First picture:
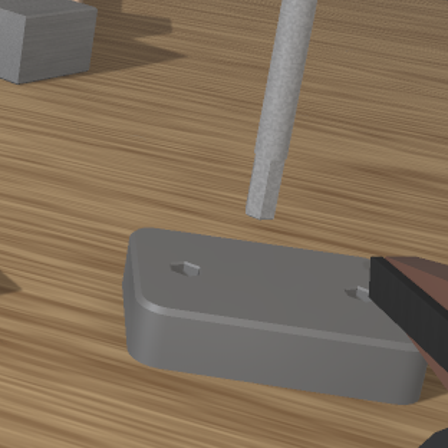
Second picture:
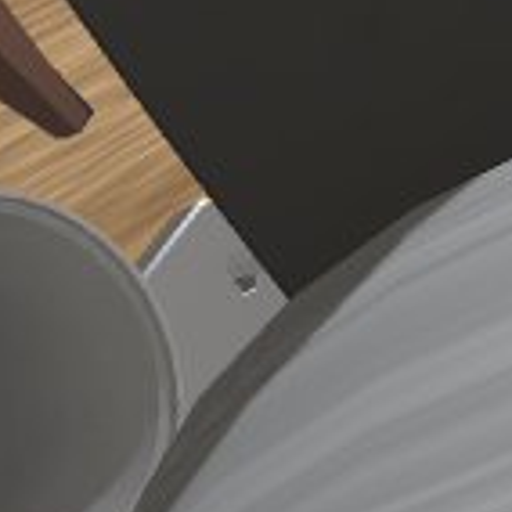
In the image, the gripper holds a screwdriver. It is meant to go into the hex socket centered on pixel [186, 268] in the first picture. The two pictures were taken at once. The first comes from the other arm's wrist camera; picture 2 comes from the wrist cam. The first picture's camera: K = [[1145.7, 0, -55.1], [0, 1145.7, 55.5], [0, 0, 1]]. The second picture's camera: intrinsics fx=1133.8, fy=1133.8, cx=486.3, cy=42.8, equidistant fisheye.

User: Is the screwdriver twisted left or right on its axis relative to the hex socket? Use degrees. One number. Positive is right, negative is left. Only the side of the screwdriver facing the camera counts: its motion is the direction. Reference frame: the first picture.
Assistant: -7.2
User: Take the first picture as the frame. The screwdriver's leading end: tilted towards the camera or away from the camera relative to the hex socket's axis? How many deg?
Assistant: 0.0°
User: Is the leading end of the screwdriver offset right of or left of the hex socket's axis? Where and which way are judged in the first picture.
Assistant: Right
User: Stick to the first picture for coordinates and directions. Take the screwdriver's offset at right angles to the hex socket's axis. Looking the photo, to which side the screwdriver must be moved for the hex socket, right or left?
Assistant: Left
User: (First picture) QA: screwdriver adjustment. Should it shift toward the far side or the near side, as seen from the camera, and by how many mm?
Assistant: Far side, 7 mm
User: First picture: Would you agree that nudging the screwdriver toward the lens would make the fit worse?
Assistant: Yes
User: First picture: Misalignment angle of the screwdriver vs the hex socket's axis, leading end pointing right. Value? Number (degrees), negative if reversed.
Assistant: 0.0
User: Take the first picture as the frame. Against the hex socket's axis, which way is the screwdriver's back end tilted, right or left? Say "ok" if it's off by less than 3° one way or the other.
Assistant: ok
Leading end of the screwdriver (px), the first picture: (259, 215)
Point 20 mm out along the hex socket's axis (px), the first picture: (205, 155)
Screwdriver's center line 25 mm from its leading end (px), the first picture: (288, 60)
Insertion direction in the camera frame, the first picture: [-0.10, 0.96, 0.26]
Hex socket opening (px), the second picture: (246, 279)
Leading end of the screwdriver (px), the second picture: (235, 266)
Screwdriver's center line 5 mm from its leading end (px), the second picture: (251, 261)
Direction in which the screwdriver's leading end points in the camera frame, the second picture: [-0.70, 0.33, 0.63]
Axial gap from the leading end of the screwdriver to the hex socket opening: 14 mm
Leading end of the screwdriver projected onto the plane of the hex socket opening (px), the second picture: (193, 280)
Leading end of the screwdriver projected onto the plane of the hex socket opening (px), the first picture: (243, 298)
